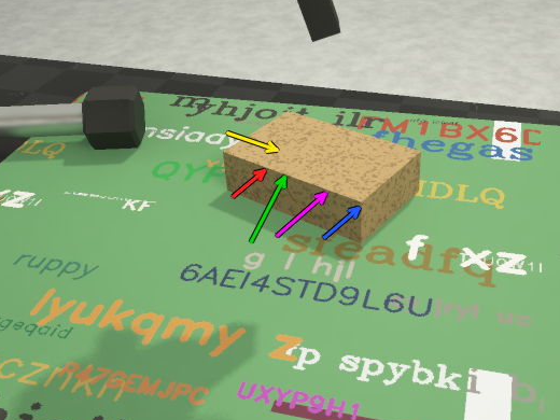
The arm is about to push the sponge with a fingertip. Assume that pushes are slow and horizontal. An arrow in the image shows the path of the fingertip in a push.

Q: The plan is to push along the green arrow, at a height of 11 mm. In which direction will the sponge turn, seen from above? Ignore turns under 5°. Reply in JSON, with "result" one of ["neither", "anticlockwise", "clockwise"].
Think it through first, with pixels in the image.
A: The push goes from (251, 241) to (284, 177).
In the image, it goes mostly up.
The center of mass is at (321, 171). Projected to the push's height, it's at (321, 177).
The push's line passes left of the center of mass.
Pushing up, left of the center of mass, turns it clockwise.
Answer: {"result": "clockwise"}
